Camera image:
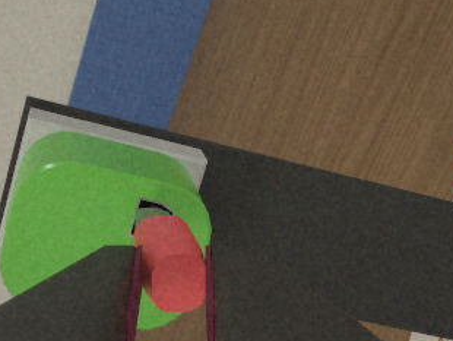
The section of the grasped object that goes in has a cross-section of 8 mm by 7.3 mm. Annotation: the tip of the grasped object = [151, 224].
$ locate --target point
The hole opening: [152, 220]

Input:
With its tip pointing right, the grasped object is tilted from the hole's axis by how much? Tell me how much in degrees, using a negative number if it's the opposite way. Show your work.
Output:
Tip at [151, 224]
30 mm back along its center line: [178, 281]
If it were straight, that would be at [168, 281]
The difference has a component of 9.4 px right
At about 5.42 px/mm, that's 9.4 / 5.42 = 1.7 mm
Its back end leans asin(1.7 / 30) = 3° that way, so its tip points left
Answer: -3
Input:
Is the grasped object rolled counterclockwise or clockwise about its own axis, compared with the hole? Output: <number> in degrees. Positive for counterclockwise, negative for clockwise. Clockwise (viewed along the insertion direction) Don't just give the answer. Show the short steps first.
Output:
Across its tip, its midline runs from [135, 225] to [168, 223]
Matched to the hole, that would run from [135, 221] to [167, 227]
So it's rolled about 16° counterclockwise
Answer: 16
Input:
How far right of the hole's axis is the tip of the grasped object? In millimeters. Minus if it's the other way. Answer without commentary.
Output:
-0.3
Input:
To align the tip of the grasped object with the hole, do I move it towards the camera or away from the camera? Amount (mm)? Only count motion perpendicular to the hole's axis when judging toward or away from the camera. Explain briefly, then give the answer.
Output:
Tip at [151, 224], hole at [152, 220]
Gap along the axis ≈ 6.9 mm
Pushed straight in, it lands at [148, 213]
Its miss has a component of 7.9 px towards the camera
Scale that way ≈ 4.15 px/mm
Offset = 7.9 / 4.15 = 1.9 mm
Answer: away, 1.9 mm
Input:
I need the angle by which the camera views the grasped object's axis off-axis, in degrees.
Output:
23 degrees
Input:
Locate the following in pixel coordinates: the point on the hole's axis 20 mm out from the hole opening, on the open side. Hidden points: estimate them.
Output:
[162, 255]
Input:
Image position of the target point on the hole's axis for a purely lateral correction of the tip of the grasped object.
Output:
[155, 231]
